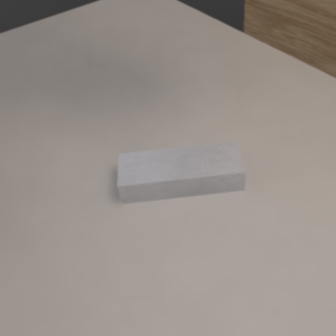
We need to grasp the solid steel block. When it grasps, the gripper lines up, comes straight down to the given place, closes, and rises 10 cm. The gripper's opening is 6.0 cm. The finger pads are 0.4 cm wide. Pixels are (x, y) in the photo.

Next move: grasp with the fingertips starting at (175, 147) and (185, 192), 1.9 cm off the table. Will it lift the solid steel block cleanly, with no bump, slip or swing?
Yes.
